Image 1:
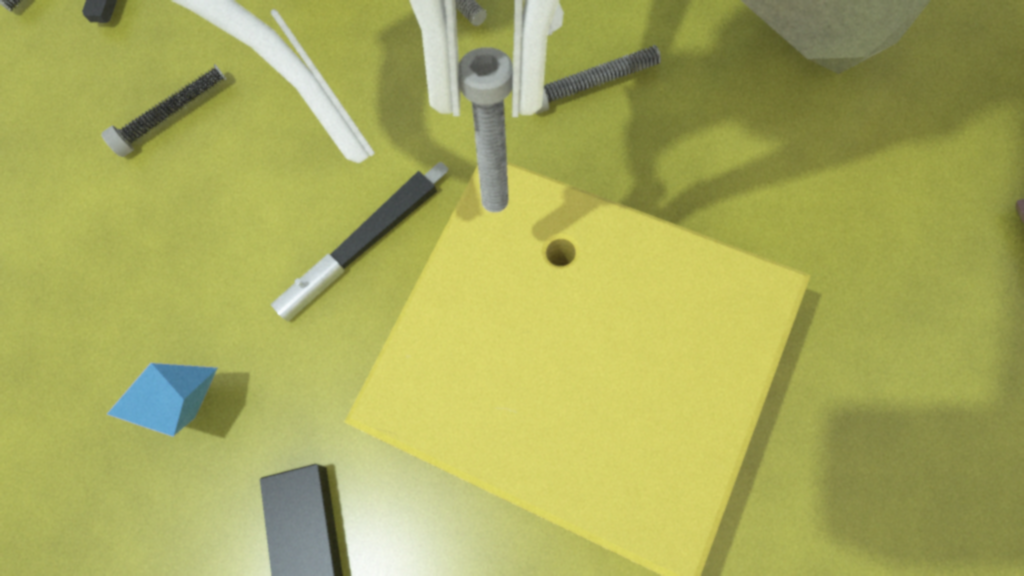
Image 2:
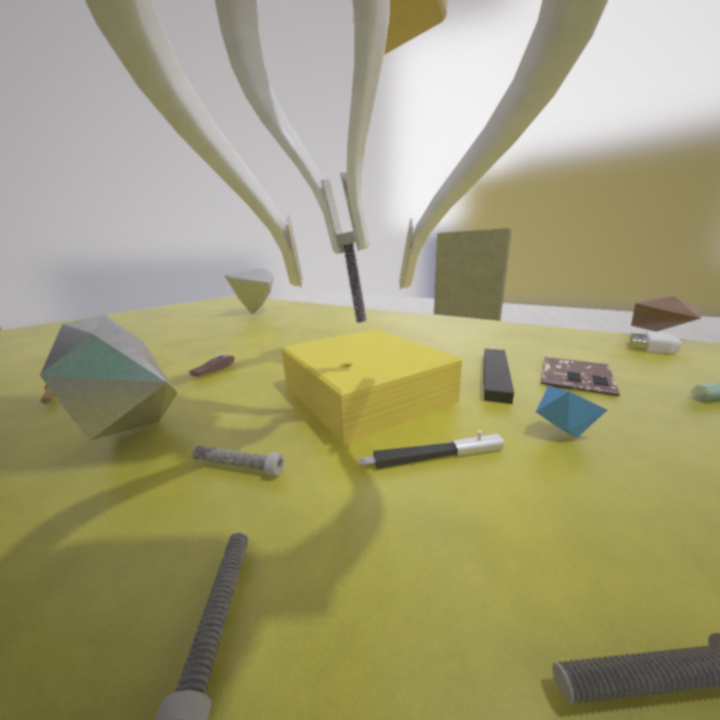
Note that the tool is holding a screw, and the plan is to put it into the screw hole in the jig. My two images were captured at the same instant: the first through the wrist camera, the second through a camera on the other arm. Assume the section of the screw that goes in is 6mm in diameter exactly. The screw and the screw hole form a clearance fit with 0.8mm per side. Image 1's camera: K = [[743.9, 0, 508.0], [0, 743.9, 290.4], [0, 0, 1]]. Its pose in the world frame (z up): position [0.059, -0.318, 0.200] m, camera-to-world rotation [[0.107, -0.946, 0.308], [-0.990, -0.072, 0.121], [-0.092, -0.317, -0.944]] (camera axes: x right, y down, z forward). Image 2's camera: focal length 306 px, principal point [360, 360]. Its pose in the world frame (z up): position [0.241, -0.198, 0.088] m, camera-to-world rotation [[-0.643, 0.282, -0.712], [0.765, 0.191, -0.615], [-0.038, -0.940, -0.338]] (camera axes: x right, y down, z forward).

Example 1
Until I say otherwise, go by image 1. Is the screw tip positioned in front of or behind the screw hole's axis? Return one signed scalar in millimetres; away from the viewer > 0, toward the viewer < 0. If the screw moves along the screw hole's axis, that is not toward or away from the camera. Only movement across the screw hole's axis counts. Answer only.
3.5
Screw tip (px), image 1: [495, 201]
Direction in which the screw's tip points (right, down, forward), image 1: [0.03, 0.45, 0.90]
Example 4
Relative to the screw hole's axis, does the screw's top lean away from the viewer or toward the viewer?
Away
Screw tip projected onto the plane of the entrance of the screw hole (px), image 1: [506, 246]
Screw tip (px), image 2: [361, 321]
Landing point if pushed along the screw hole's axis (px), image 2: [363, 369]
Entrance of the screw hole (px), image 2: [344, 364]
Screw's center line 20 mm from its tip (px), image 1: [491, 144]
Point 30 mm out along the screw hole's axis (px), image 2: [341, 310]
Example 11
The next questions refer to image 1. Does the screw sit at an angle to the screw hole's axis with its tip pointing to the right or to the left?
Left
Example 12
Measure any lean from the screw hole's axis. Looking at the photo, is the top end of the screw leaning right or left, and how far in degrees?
Right, 5°
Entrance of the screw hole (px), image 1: [560, 250]
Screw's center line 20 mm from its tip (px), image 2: [354, 280]
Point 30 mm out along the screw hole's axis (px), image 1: [557, 198]
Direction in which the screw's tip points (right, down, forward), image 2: [0.17, 0.90, 0.41]
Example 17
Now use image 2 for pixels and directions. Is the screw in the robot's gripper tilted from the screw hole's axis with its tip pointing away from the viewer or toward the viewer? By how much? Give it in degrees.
4 deg away
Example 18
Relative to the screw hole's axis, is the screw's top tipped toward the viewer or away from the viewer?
Toward
